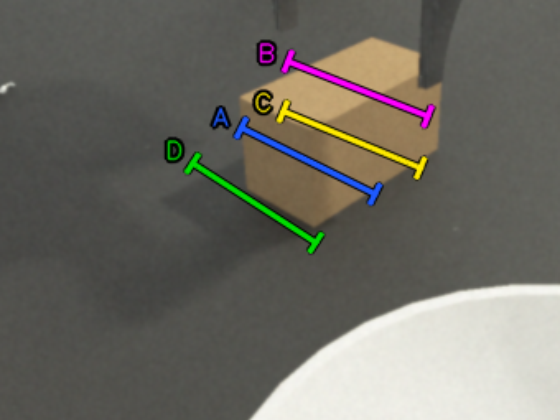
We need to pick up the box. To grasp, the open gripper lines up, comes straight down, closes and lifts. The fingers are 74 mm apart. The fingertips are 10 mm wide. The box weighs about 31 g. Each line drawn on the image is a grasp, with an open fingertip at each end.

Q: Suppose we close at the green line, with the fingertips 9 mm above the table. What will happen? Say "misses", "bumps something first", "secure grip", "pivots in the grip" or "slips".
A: misses
